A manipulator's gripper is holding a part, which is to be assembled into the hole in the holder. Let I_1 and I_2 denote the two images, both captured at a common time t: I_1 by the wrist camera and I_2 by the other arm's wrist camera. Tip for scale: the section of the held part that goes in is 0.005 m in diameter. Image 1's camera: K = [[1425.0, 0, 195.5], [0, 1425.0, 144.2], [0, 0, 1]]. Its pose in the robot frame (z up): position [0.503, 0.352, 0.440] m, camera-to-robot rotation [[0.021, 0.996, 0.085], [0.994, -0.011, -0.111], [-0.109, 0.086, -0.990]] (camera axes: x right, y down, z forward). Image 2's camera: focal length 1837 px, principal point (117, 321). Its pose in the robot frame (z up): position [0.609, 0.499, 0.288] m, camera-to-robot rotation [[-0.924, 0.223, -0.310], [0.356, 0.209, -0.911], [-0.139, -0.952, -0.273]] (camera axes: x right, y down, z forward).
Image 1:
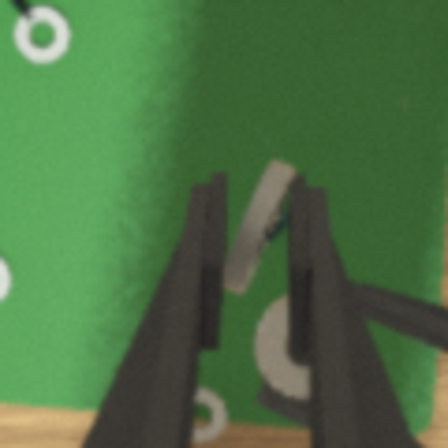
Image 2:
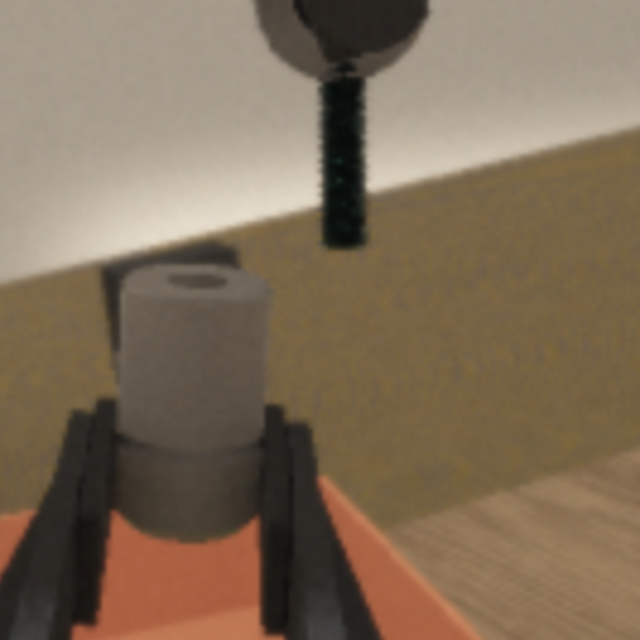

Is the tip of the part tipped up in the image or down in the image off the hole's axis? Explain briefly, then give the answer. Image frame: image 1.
Tip at (270, 219)
30 mm back along its center line: (254, 229)
If it were straight, that would be at (269, 212)
The difference has a component of 16.5 px down in the image
At about 8.42 px/mm, that's 16.5 / 8.42 = 2.0 mm
Its back end leans asin(2.0 / 30) = 4° that way, so its tip points up in the image
=> Up
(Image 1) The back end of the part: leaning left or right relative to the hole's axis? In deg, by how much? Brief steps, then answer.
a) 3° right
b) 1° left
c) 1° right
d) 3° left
Tip at (270, 219)
30 mm back along its center line: (254, 229)
If it were straight, that would be at (269, 212)
The difference has a component of 14.8 px left
At about 8.42 px/mm, that's 14.8 / 8.42 = 1.8 mm
Its back end leans asin(1.8 / 30) = 3° that way, so its tip points right
=> d
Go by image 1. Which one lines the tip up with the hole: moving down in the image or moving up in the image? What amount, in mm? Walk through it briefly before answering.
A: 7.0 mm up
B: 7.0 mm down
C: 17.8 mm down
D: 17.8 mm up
Tip at (270, 219), hole at (305, 347)
Gap along the axis ≈ 1.4 mm
Pushed straight in, it lands at (270, 220)
Its miss has a component of 127.1 px up in the image
Scale that way ≈ 7.16 px/mm
Offset = 127.1 / 7.16 = 17.8 mm
=> C
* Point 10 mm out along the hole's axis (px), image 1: (307, 351)
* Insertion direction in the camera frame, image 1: [0.06, 0.08, 1.00]
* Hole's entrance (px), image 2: (197, 280)
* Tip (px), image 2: (344, 245)
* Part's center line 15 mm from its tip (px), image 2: (342, 93)
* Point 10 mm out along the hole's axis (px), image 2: (202, 175)
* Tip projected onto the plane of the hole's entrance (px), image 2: (343, 259)
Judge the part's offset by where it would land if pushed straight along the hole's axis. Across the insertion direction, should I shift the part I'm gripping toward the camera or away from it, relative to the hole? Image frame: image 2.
I should shift it toward the camera.
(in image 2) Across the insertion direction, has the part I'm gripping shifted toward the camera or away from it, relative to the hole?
It has shifted away from the camera.
